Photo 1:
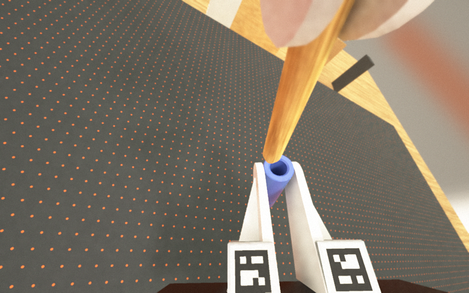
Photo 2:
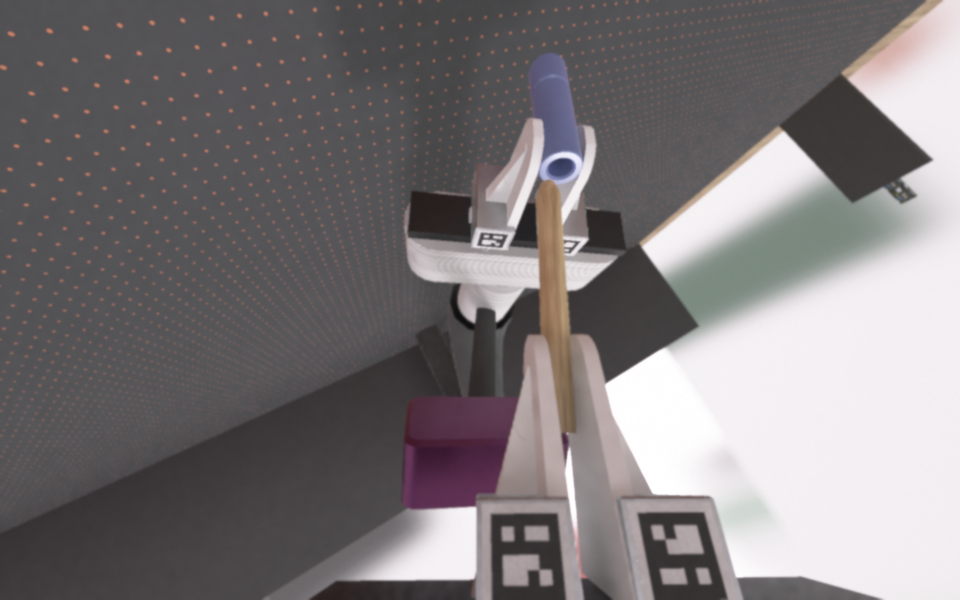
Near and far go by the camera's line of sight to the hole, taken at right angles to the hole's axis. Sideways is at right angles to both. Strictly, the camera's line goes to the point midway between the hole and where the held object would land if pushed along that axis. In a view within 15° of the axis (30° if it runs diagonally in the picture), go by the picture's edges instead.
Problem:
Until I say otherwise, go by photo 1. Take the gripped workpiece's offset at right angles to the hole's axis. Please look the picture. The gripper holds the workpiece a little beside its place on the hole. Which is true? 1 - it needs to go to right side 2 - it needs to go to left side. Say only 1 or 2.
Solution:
1
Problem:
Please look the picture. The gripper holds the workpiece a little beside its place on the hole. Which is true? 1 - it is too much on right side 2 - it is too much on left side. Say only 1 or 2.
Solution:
2
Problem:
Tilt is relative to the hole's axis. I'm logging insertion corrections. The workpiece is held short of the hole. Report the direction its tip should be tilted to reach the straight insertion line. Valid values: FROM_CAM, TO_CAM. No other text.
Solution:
TO_CAM
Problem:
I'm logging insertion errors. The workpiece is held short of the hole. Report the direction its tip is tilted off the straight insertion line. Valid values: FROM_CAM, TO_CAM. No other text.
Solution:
FROM_CAM
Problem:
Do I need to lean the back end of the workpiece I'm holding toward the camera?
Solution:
No.
